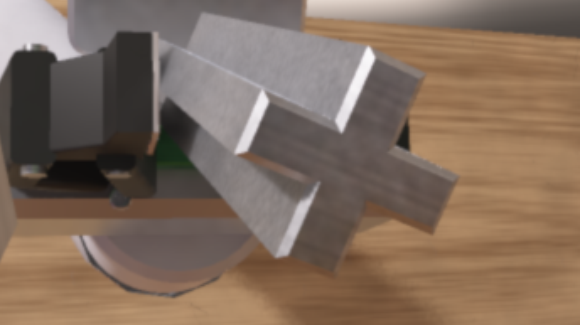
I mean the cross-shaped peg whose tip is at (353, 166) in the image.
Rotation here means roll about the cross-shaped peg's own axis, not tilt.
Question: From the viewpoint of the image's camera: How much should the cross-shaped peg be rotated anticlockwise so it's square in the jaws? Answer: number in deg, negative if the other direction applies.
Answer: 22

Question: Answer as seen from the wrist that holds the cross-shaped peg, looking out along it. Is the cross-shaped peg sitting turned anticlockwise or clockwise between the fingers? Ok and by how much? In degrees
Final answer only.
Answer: anticlockwise, 22 deg
